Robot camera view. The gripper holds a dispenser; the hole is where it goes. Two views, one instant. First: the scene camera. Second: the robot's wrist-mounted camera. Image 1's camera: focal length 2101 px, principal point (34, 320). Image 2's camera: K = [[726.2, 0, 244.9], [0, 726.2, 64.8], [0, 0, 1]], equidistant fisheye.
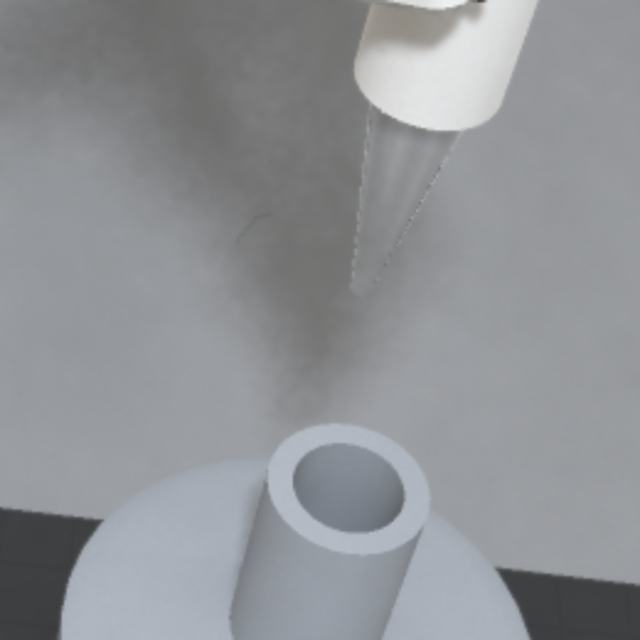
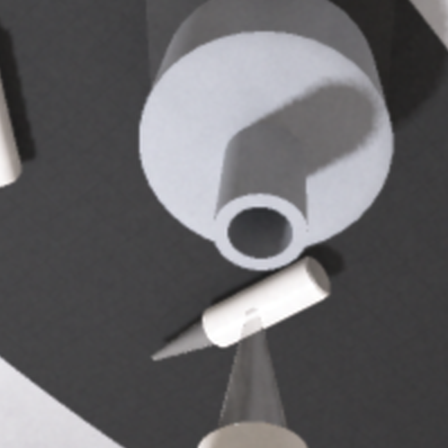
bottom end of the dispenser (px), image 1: (360, 288)
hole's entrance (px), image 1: (348, 487)
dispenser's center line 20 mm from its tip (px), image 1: (400, 165)
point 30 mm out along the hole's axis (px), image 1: (397, 335)
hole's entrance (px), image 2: (260, 233)
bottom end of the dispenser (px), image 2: (252, 312)
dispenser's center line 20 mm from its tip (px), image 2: (252, 394)
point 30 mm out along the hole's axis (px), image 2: (254, 325)
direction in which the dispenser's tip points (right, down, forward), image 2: [0.01, -0.40, 0.92]
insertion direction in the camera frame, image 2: [0.05, -0.40, 0.92]
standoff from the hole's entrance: 33 mm
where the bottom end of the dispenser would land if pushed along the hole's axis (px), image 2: (259, 210)
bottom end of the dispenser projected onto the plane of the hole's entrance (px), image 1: (311, 458)

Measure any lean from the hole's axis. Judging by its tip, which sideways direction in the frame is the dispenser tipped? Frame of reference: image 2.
Left

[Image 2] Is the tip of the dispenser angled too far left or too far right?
Too far left

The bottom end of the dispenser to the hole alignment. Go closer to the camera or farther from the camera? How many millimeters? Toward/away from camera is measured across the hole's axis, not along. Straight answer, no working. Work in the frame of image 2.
6 mm farther

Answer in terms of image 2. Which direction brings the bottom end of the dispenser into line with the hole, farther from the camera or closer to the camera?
farther

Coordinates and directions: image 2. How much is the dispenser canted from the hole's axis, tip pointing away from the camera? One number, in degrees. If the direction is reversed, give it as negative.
0
